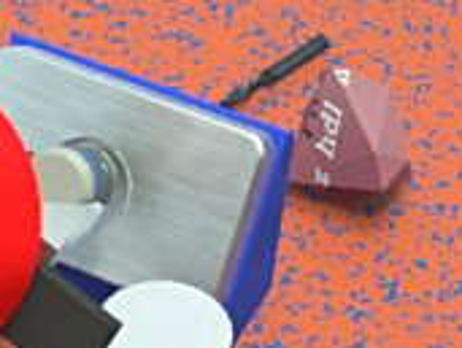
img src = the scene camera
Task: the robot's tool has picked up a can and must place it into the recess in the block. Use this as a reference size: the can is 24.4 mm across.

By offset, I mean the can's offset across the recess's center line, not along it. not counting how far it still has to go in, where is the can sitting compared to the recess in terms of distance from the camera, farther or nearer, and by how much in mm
nearer, 3.8 mm
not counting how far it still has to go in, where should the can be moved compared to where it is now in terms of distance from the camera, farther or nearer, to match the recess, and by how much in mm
farther, 3.8 mm
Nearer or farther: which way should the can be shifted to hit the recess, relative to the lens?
Farther
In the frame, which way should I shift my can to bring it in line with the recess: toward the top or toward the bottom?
bottom
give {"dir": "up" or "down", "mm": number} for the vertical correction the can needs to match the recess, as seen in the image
{"dir": "down", "mm": 2.0}
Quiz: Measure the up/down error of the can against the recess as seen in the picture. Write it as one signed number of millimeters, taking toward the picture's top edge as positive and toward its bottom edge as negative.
+2.0 mm
